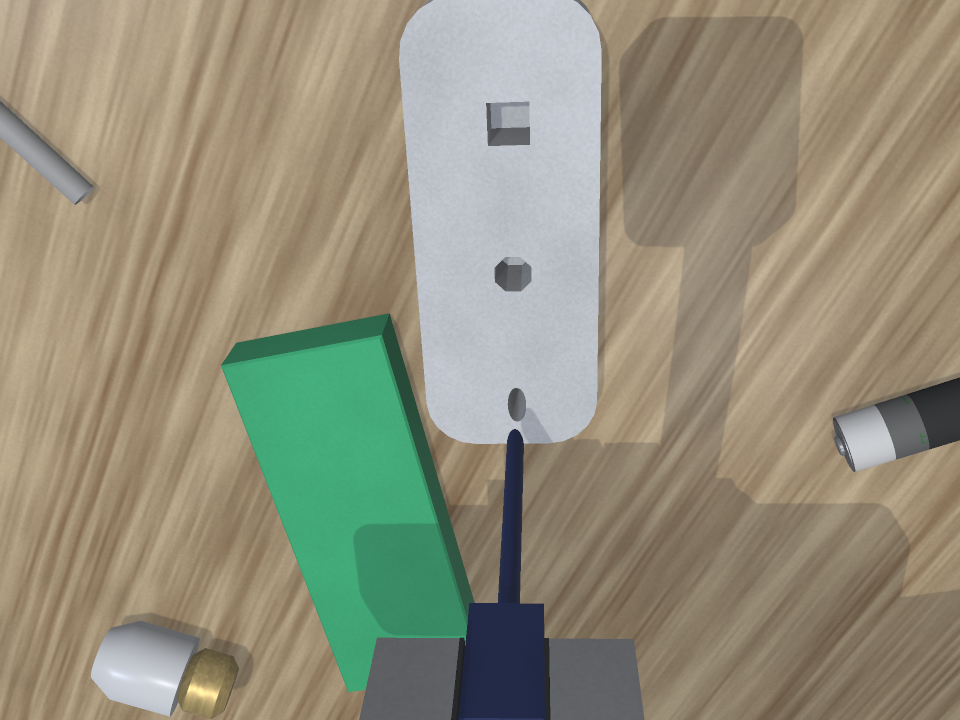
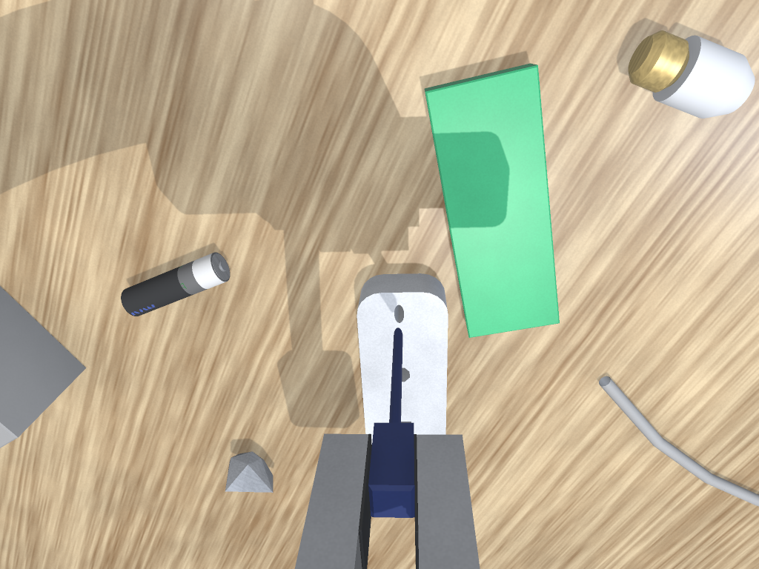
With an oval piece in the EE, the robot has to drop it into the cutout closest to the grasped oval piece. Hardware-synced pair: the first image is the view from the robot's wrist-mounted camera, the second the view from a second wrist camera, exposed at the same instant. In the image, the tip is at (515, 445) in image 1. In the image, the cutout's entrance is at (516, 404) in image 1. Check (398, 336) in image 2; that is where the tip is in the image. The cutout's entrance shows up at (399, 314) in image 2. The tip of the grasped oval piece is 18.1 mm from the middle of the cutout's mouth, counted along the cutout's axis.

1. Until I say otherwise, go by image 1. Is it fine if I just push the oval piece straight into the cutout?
Yes. It's lined up and straight, so push it straight in.
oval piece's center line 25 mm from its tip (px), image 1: (512, 513)
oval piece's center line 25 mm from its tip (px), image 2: (396, 373)
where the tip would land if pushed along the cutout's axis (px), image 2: (399, 314)
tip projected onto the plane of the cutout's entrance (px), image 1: (517, 404)
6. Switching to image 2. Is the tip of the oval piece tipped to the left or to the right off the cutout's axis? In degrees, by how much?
0 degrees
